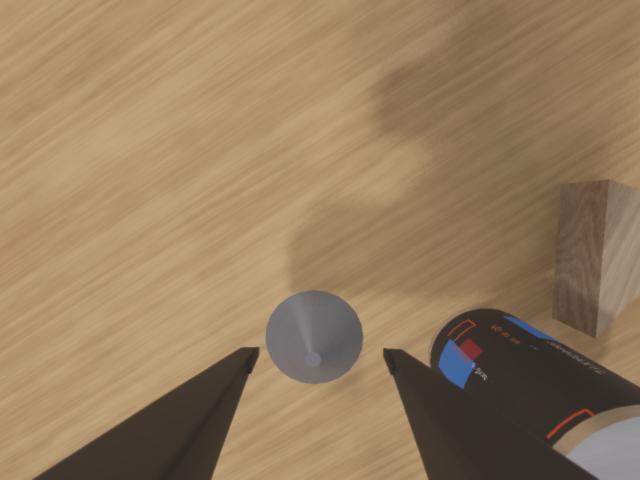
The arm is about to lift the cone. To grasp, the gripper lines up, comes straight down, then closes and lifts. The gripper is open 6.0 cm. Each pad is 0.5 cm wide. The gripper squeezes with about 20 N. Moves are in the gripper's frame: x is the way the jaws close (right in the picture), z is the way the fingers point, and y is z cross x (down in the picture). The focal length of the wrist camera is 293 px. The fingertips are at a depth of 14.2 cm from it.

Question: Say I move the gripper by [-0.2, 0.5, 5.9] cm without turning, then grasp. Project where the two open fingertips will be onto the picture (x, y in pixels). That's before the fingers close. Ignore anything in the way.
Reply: [274, 316] and [361, 317]

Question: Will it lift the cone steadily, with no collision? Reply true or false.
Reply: false
